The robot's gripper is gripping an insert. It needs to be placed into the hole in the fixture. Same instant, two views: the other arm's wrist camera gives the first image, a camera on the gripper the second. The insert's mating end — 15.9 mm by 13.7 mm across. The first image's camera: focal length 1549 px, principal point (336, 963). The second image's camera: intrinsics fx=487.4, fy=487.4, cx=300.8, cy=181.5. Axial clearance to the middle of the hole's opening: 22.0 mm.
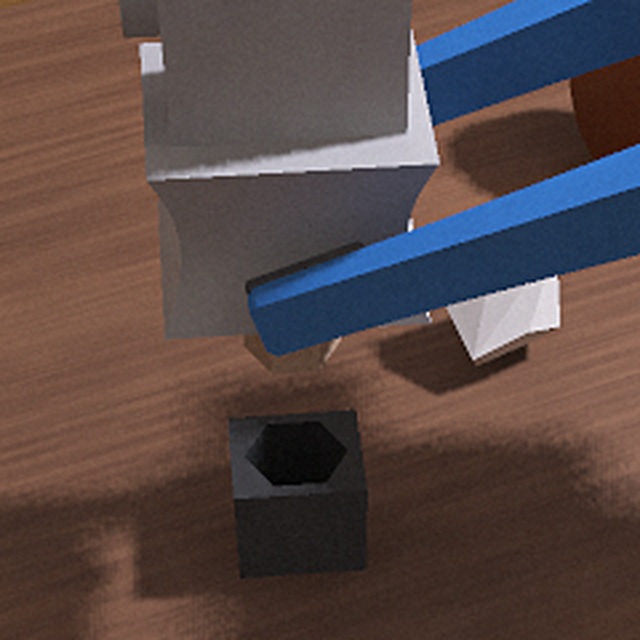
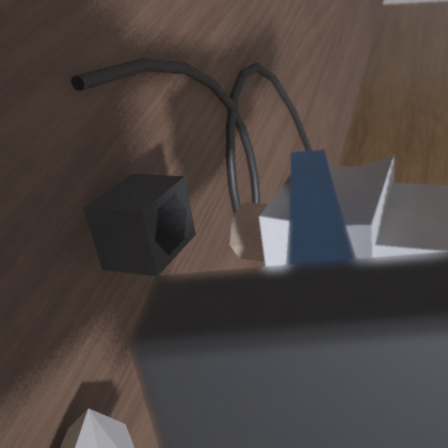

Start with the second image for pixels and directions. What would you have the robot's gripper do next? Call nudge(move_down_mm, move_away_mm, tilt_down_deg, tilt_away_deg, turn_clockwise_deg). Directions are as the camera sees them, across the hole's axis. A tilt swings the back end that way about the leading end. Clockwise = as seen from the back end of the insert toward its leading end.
nudge(0.0, 0.0, 0, 0, 0)
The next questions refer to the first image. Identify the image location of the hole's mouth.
(296, 453)
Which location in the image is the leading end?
(292, 346)
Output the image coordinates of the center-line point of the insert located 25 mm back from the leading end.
(288, 204)
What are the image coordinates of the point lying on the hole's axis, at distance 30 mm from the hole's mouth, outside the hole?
(291, 304)
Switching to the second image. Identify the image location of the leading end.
(240, 230)
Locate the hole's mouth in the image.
(171, 224)
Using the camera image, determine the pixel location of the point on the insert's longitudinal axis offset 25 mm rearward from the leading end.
(326, 237)
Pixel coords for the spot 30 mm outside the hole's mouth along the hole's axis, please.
(266, 232)
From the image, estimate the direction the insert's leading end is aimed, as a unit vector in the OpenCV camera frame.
[-0.96, -0.05, 0.29]
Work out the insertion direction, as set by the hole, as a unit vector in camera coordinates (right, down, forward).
[-0.96, -0.05, 0.29]
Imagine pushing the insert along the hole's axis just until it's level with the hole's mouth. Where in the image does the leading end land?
(171, 224)
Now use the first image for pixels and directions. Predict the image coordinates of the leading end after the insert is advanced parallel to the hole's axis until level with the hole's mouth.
(296, 453)
